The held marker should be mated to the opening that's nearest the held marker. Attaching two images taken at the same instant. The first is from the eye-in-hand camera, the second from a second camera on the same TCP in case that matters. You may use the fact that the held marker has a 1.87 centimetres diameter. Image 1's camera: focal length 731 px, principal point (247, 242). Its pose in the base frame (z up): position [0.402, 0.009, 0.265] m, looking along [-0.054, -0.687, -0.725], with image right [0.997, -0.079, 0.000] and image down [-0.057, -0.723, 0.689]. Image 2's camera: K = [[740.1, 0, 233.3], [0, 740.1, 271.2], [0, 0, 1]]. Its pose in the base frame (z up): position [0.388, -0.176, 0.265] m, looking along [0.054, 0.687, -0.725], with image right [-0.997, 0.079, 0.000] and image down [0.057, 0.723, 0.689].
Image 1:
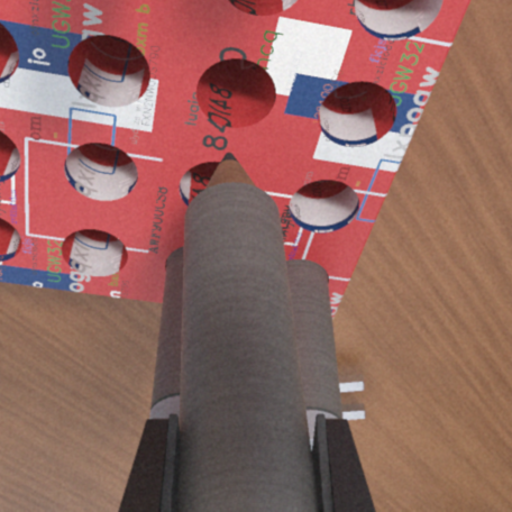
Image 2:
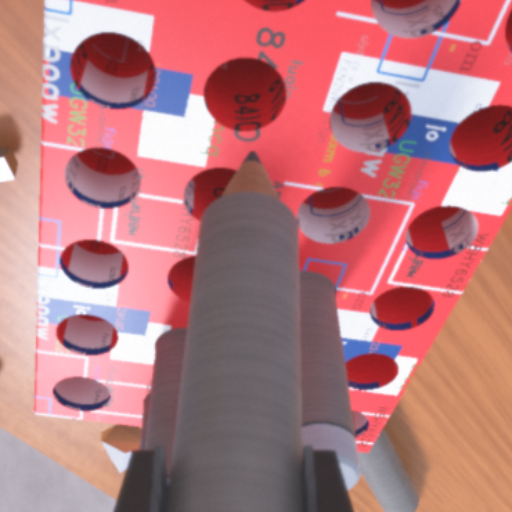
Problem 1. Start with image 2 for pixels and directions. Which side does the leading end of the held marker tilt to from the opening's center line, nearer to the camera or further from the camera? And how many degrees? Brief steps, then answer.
If it were straight, the held marker would be seen about 35° from end-on
It's seen about 38° from end-on
Its rear end leans 38 - 35 = 3° further from the camera, so its leading end points nearer to the camera
=> Nearer, 3°
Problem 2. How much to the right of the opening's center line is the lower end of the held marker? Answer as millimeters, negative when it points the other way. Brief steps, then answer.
Leading end at (252, 154), opening at (244, 95)
Gap along the axis ≈ 24.3 mm
Pushed straight in, it lands at (250, 94)
Its miss has a component of 5.8 px to the right
Scale that way ≈ 4.28 px/mm
Offset = 5.8 / 4.28 = 1.4 mm
=> 1.4
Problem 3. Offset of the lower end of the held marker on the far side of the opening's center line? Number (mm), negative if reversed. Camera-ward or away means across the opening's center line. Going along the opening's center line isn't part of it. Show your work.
Image 2: leading end at (252, 154), opening at (244, 95)
Image 1: leading end at (228, 155), opening at (236, 94)
Let g be the gap along the axis, d the offset away from image 2's camera, and s the offset to the right in image 2
s ≈ 1.3 mm
In image 2 it looks 12.0 mm out along the axis: 0.5 g + 0.86 d - 0.01 s = 12.0
In image 1 it looks 13.2 mm out along the axis: 0.53 g - 0.85 d + 0.05 s = 13.2
Solving: g = 24.4 mm, d = -0.2 mm
=> -0.2
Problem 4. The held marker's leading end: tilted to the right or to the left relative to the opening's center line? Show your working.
Leading end at (252, 154)
50 mm back along its center line: (243, 343)
If it were straight, that would be at (258, 333)
The difference has a component of 15.6 px to the left
At about 6.18 px/mm, that's 15.6 / 6.18 = 2.5 mm
Its rear end leans asin(2.5 / 50) = 3° that way, so its leading end points to the right
=> Right
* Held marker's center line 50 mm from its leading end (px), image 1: (237, 322)
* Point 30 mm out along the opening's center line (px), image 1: (234, 170)
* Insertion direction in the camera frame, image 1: [0.00, -0.69, 0.72]
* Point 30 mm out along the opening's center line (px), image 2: (246, 171)
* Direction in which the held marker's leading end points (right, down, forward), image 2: [0.05, -0.73, 0.69]
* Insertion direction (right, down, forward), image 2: [0.00, -0.69, 0.72]
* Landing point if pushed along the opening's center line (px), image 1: (230, 95)
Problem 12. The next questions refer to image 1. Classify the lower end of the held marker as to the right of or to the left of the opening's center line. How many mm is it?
Left, 1.3 mm
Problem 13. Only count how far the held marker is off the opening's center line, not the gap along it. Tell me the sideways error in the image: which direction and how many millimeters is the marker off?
Left, 1.3 mm
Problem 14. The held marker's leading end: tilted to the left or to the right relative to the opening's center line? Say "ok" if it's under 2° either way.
Left
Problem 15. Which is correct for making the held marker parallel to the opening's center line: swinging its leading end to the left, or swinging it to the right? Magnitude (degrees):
Right, 3°
